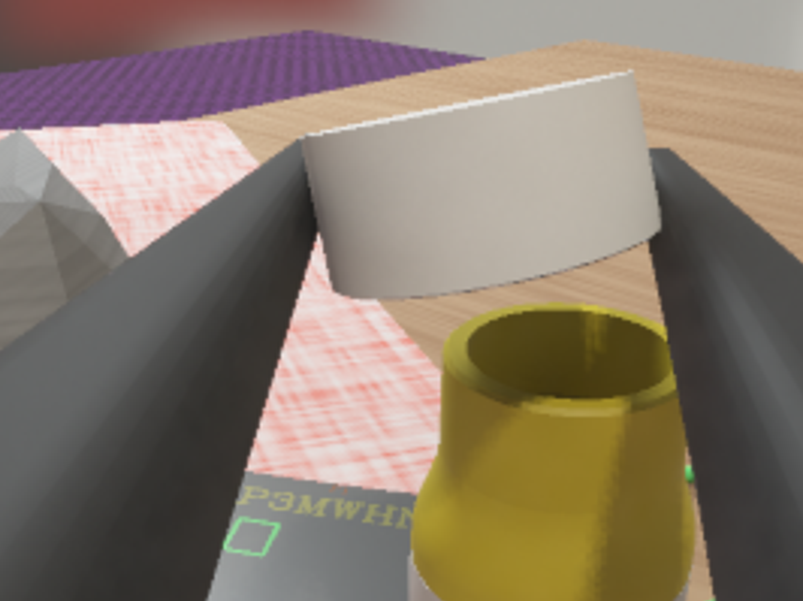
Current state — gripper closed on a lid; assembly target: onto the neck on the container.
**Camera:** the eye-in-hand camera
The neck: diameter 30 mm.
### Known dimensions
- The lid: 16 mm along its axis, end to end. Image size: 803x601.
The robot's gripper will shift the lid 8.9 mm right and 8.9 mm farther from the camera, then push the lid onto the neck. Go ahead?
No. Swing the lid's top 14° right and 10° closer to the camera, pivoting on its lower end. Then make that move, and slide it straight on.
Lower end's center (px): (496, 256)
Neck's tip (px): (571, 350)
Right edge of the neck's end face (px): (692, 356)
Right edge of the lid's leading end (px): (661, 224)
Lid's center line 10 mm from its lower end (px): (478, 162)
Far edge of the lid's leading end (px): (510, 230)
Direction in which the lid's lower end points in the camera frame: [0.19, 0.98, -0.02]
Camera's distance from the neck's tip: 12.5 cm
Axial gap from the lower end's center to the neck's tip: 14.5 mm
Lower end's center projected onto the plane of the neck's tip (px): (489, 379)
